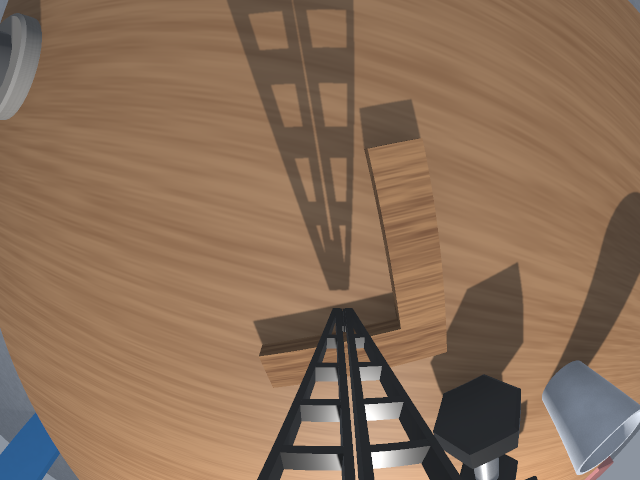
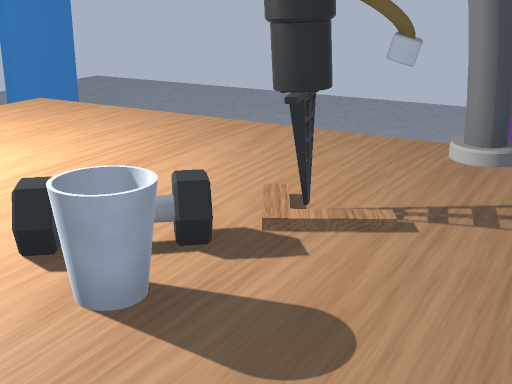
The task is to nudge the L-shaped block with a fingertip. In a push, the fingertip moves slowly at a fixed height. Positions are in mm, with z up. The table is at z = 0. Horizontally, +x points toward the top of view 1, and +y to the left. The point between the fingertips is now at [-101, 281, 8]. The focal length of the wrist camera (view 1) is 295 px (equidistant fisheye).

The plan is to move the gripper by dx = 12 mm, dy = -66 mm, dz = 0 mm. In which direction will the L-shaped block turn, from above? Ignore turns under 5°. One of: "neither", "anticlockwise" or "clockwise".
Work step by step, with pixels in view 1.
The push goes from [342, 311] to [459, 288].
In view 1, it goes mostly right.
The center of mass is at [379, 303].
The push's line passes through the center of mass.
Pushing right, through the center of mass, slides it with almost no turn.
Answer: neither

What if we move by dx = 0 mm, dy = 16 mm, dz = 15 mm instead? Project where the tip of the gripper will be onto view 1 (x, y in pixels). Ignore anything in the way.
[311, 326]
